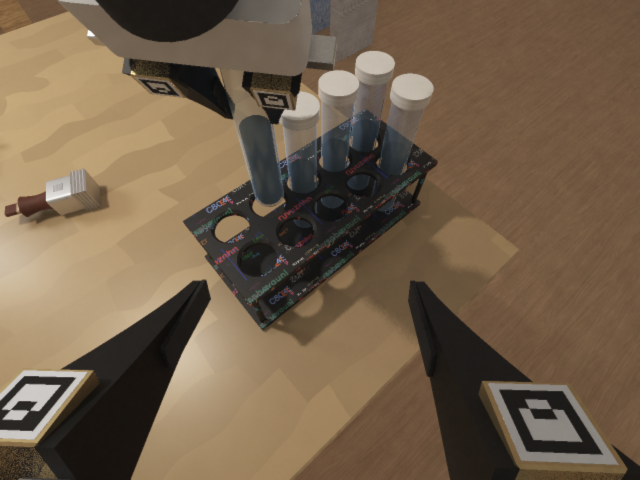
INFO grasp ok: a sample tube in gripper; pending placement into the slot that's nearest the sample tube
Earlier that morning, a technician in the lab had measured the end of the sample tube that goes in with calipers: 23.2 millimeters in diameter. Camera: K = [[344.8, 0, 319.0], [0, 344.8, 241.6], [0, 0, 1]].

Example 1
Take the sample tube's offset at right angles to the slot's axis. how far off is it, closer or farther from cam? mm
farther, 5 mm

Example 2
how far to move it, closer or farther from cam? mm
closer, 5 mm

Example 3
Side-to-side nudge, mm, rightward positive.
-2 mm

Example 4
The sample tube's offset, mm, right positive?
2 mm

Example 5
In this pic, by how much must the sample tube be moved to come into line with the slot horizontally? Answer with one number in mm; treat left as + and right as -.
+2 mm
